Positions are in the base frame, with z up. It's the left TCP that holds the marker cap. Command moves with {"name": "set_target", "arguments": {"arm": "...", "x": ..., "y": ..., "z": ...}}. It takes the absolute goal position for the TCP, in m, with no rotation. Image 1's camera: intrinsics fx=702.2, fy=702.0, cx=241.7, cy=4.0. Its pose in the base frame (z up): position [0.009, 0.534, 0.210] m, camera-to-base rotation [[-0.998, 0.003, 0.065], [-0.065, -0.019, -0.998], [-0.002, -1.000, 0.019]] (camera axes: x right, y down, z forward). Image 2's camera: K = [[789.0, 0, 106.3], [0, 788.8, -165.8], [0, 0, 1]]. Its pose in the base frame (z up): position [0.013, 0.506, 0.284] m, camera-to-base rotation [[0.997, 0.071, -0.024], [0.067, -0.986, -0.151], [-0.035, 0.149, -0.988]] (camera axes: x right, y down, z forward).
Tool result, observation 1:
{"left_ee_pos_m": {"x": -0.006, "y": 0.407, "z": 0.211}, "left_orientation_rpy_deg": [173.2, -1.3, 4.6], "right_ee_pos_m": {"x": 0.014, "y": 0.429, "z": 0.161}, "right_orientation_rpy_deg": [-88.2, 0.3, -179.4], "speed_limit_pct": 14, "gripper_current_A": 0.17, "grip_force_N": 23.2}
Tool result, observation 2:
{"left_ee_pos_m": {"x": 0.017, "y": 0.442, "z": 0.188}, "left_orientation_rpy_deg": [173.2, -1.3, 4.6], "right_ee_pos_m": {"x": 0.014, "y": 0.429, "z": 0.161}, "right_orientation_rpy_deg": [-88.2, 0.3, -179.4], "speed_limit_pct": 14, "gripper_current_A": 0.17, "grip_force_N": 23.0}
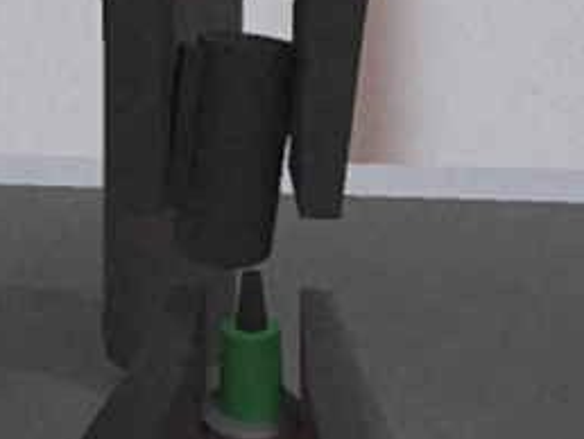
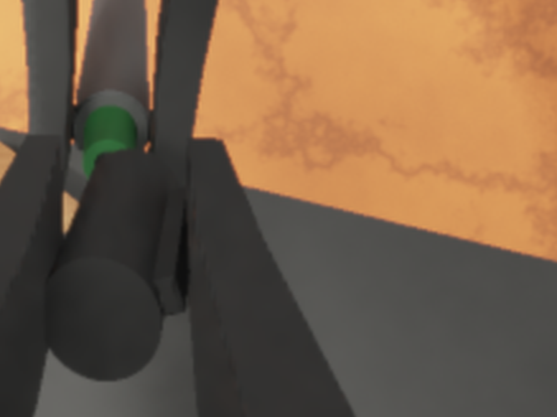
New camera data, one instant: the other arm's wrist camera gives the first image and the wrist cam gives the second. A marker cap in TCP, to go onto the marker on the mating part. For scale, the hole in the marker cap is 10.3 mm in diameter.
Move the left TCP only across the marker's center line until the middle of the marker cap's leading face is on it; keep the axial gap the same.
{"name": "set_target", "arguments": {"arm": "left", "x": 0.013, "y": 0.439, "z": 0.188}}
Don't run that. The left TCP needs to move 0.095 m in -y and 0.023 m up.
{"name": "set_target", "arguments": {"arm": "left", "x": 0.017, "y": 0.347, "z": 0.211}}
